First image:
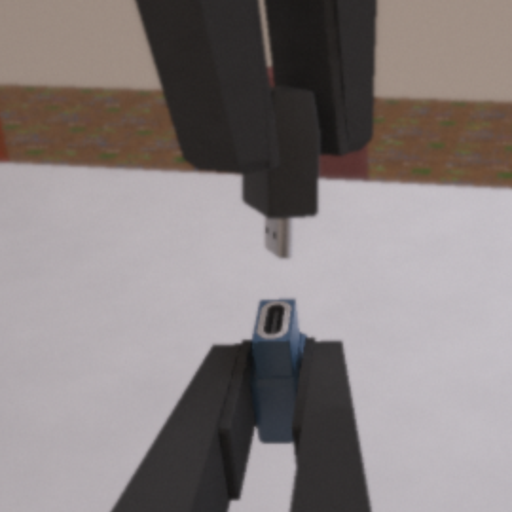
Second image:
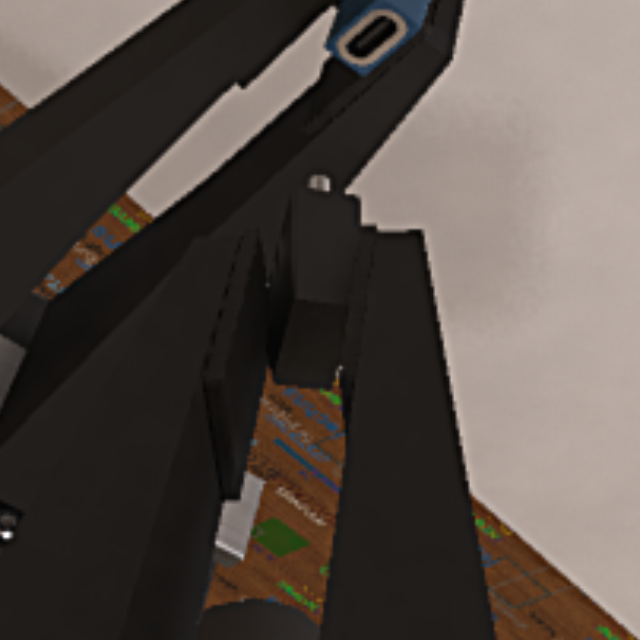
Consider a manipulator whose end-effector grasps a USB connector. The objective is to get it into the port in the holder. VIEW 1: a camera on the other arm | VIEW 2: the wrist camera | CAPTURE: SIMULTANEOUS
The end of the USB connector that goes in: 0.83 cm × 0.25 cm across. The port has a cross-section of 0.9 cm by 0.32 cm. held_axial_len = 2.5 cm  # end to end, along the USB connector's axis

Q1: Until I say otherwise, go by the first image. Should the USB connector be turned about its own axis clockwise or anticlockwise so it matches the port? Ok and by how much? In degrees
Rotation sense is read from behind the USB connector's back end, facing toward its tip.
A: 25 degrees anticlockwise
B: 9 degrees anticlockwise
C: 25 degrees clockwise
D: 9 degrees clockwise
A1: C
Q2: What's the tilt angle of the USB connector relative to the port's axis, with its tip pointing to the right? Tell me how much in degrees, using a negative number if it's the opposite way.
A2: -7
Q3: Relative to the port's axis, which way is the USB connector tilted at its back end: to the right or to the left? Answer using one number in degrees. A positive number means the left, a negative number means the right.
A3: -7
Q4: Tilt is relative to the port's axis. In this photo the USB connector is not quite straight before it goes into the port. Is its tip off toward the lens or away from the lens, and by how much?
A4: Toward the lens, 18°
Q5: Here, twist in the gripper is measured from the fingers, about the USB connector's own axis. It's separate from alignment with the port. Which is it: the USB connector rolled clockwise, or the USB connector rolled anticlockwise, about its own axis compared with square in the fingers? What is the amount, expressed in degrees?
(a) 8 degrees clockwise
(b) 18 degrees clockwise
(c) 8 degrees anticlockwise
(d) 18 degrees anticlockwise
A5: b
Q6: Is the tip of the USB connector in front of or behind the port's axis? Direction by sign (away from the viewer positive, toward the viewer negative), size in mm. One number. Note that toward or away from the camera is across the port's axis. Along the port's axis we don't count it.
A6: -10
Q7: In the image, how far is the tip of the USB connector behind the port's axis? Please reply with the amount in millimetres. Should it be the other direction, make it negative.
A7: -10
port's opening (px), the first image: (274, 319)
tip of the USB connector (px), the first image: (278, 253)
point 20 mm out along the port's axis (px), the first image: (261, 223)
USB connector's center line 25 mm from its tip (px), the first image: (279, 91)
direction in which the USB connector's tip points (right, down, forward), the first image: [-0.05, 0.97, 0.25]
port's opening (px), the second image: (371, 37)
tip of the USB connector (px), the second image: (314, 201)
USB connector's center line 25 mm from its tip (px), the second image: (313, 343)
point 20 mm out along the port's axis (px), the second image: (332, 151)
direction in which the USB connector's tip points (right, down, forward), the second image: [-0.13, -0.53, 0.84]
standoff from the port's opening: 20 mm
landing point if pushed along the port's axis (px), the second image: (352, 88)
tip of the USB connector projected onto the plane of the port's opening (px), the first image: (290, 351)
